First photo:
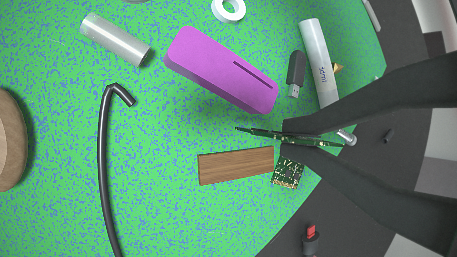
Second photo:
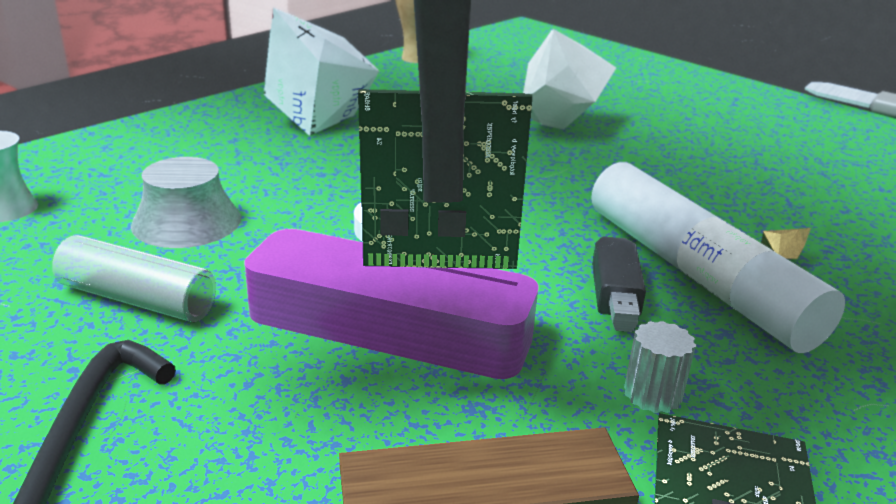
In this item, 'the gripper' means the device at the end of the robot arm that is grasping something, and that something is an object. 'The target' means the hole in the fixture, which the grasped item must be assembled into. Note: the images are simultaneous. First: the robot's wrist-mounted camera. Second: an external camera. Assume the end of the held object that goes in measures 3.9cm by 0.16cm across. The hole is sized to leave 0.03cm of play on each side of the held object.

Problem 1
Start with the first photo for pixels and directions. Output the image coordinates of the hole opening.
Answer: (254, 75)
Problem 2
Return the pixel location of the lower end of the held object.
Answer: (262, 131)
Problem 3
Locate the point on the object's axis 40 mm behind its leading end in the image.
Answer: (310, 141)
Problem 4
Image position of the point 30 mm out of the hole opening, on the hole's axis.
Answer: (280, 69)
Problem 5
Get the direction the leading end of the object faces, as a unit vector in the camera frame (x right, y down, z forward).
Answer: [-0.43, -0.10, 0.90]
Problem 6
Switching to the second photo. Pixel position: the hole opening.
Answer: (456, 271)
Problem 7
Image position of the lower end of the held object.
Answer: (440, 266)
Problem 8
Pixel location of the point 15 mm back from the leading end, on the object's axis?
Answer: (441, 215)
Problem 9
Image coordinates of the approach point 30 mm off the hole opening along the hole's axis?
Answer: (461, 185)
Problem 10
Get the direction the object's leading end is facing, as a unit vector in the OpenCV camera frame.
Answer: [-0.03, 0.84, 0.54]
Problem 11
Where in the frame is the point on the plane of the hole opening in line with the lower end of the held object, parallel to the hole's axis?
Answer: (436, 351)
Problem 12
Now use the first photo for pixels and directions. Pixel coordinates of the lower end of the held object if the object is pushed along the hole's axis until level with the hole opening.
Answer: (240, 128)
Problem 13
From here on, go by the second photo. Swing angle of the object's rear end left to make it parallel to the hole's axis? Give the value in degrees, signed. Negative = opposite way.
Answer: -1
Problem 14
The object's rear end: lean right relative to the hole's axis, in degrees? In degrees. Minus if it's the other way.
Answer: -1
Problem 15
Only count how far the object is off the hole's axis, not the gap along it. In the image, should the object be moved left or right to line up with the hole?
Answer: Right
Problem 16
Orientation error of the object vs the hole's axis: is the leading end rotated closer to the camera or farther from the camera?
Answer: Farther
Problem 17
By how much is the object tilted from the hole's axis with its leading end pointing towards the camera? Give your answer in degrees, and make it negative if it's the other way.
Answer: -2
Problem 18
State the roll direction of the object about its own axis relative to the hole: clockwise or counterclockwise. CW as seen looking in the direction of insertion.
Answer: Counterclockwise
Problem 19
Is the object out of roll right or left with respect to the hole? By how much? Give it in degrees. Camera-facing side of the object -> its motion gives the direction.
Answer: Right, 18 deg
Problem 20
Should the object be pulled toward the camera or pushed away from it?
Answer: pushed
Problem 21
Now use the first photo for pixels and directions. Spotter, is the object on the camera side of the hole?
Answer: Yes
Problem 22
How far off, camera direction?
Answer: 16.0 mm too close to the camera.
